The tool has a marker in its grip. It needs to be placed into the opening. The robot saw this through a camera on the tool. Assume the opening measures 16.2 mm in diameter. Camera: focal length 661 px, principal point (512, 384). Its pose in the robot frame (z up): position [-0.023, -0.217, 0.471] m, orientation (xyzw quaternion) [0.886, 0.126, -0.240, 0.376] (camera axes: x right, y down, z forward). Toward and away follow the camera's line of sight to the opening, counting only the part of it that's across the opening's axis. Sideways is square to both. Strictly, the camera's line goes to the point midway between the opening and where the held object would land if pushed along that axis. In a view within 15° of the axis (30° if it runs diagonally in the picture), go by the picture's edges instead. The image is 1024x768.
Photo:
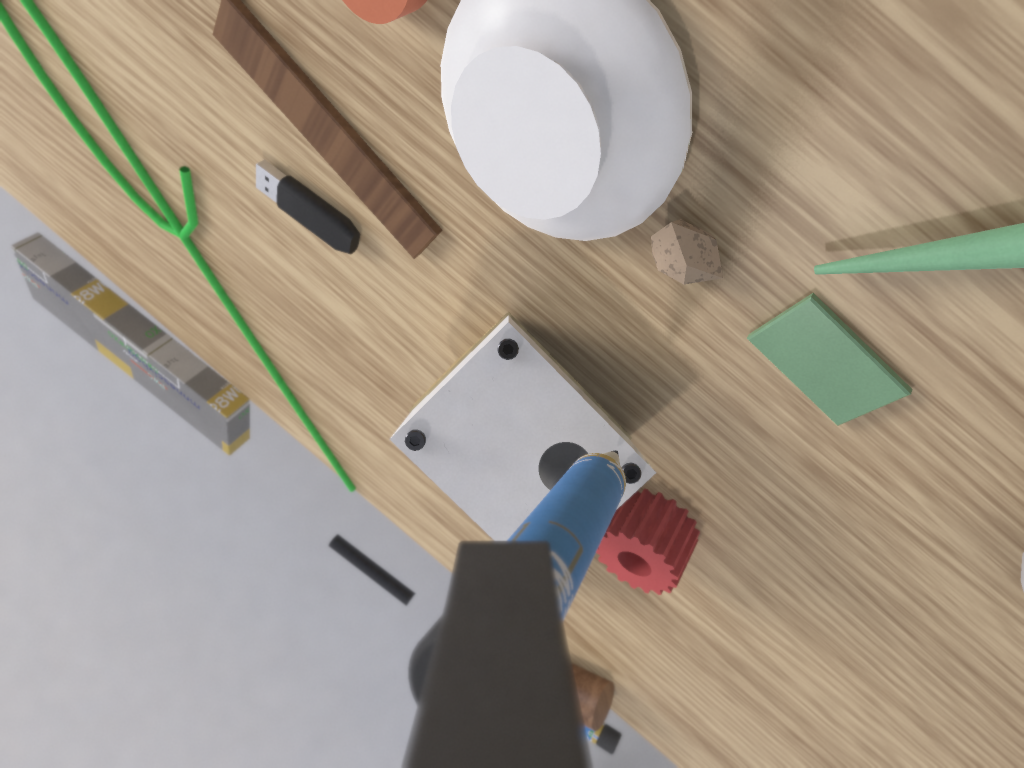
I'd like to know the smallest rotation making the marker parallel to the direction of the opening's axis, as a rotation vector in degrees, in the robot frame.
[-5, 14, -9]
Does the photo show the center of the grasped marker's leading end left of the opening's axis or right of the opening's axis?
Right
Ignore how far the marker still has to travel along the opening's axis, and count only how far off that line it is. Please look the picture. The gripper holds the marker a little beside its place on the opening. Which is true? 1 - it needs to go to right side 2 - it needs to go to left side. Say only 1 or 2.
2
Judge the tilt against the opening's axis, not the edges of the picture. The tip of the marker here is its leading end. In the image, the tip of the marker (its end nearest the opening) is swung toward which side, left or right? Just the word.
right
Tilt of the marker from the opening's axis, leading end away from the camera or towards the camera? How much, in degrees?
Away, 8 degrees
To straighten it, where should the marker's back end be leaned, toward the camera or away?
It should be leaned away from the camera.
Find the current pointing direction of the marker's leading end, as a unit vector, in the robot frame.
[-0.11, -0.59, -0.80]
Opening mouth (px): (565, 468)
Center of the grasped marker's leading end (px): (615, 452)
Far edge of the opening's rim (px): (576, 492)
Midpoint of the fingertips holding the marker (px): (504, 623)
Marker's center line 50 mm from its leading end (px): (583, 501)
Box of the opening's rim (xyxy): [538, 442, 592, 494]
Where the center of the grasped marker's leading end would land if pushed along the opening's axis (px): (615, 451)
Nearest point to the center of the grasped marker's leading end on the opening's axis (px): (566, 469)
